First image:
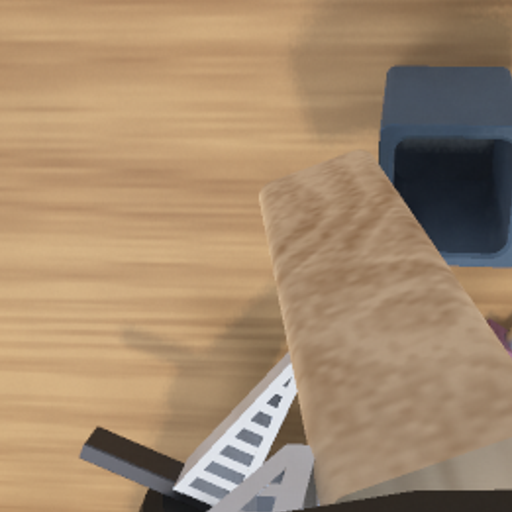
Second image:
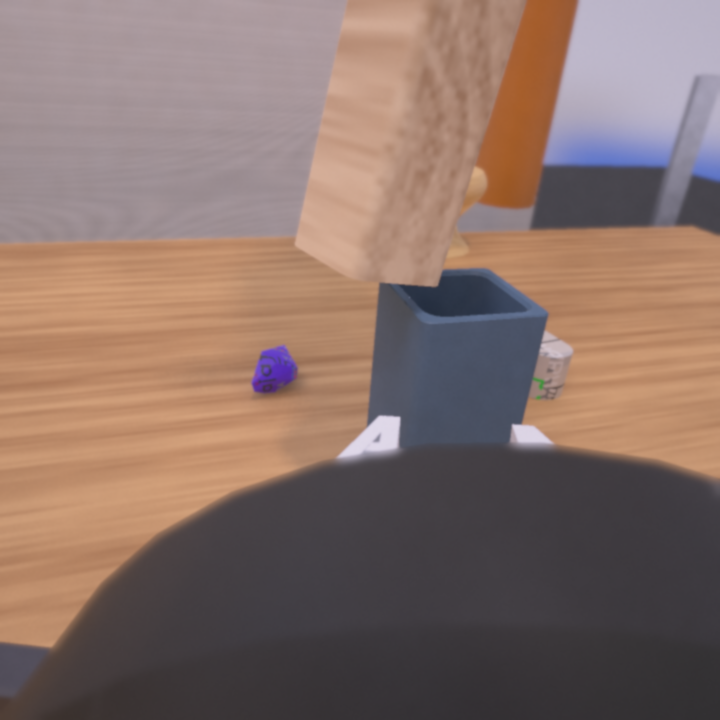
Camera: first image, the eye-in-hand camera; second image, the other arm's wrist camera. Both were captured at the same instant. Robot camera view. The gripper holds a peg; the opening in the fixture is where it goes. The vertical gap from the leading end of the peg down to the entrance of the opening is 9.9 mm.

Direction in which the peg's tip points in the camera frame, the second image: [-0.25, 0.90, 0.35]

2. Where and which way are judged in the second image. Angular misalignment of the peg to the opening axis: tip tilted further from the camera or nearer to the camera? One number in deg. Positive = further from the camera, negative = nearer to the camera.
-8

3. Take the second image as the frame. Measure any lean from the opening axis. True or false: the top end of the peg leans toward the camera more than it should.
False
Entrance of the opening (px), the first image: [451, 199]
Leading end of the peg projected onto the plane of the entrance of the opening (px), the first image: [334, 206]
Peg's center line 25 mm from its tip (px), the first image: [346, 258]
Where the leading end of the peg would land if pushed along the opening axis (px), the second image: [363, 300]

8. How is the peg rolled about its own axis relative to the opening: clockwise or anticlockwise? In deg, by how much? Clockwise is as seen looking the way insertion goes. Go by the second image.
18° anticlockwise
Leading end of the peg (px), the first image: [331, 221]
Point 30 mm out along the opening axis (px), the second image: [477, 181]
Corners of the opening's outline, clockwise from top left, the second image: [392, 275], [482, 271], [534, 309], [431, 316]
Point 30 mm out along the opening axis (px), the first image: [456, 248]
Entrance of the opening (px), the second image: [459, 291]

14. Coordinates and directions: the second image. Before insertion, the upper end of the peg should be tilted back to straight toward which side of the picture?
Left

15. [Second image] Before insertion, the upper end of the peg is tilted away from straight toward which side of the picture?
Right
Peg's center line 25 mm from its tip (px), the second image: [392, 163]
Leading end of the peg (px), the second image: [365, 264]

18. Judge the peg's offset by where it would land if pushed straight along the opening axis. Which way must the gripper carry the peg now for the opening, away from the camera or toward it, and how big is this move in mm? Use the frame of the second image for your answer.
Away from the camera, 14.2 mm.

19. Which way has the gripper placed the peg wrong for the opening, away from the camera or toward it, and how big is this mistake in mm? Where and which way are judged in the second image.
Toward the camera, 14.2 mm.
